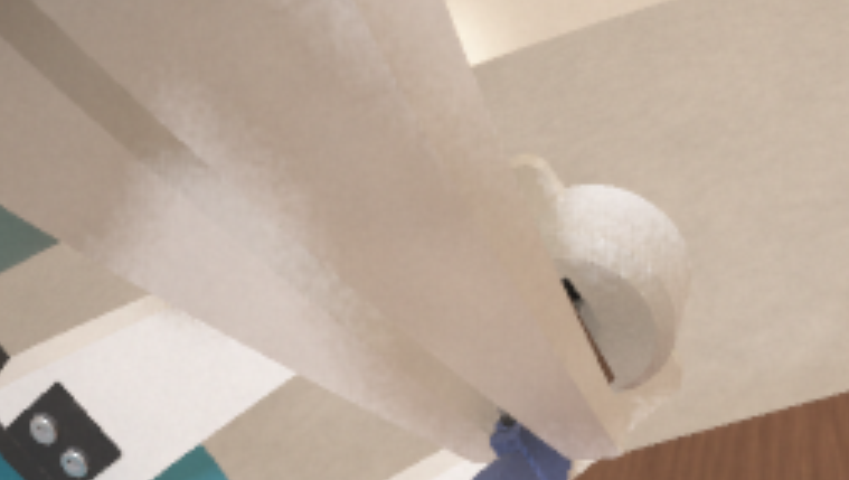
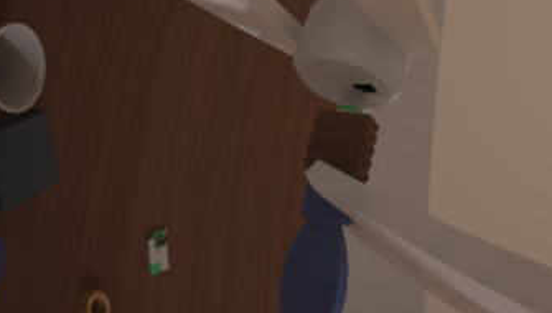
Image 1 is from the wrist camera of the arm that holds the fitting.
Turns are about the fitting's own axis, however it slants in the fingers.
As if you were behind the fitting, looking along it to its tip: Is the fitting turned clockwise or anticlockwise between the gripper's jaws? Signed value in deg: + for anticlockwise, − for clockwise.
7
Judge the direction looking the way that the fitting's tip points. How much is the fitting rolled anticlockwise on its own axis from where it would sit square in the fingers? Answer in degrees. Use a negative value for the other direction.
7
